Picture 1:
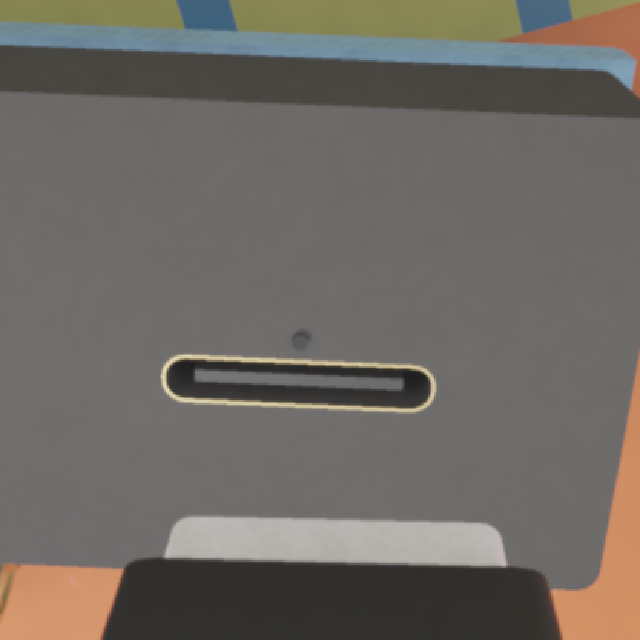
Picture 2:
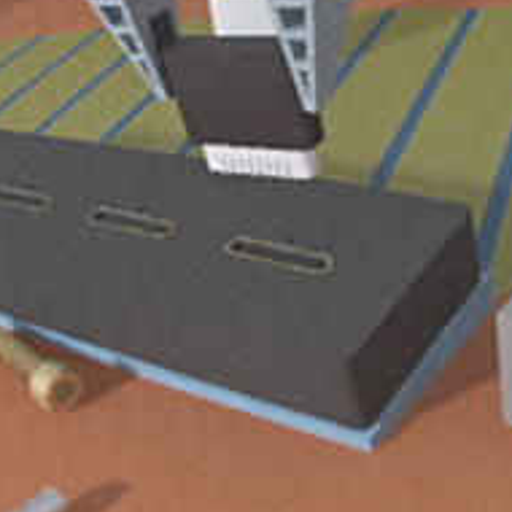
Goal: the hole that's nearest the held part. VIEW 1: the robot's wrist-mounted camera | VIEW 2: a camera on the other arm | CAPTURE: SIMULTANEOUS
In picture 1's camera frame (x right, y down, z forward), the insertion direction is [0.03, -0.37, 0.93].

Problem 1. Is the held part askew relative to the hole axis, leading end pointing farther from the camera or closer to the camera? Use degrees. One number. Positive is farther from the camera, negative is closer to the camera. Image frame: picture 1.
+1
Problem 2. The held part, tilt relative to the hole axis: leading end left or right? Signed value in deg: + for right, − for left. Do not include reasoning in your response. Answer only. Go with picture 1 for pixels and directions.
+2
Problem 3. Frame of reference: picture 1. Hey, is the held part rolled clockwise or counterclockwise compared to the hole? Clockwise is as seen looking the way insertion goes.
counterclockwise
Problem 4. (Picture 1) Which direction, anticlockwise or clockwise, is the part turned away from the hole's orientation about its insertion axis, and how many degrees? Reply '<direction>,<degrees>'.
anticlockwise,3
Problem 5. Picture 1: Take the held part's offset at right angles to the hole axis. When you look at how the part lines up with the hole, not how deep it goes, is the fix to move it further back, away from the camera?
No
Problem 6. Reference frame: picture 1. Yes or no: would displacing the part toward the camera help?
Yes
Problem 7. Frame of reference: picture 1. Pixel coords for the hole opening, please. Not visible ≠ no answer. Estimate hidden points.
(298, 383)
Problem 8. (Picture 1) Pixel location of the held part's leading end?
(335, 540)
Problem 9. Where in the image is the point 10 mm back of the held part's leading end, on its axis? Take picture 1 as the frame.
(332, 615)
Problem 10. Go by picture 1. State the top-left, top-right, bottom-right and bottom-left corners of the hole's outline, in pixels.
(166, 356), (432, 368), (428, 410), (166, 398)
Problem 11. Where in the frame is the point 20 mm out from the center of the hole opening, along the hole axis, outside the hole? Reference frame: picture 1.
(293, 487)
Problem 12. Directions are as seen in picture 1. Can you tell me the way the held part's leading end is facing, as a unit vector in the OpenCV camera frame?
[0.06, -0.35, 0.94]
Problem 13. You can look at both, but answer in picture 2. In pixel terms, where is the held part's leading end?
(263, 169)
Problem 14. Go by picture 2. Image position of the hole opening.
(278, 254)
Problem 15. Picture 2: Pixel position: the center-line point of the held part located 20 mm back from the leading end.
(241, 93)
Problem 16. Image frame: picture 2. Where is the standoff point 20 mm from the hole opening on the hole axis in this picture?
(258, 188)
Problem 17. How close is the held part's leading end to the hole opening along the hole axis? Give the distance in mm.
26.7 mm
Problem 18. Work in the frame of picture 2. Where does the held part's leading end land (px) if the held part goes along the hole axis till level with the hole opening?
(288, 259)
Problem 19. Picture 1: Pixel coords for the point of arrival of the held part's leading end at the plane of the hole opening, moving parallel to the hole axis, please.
(332, 391)
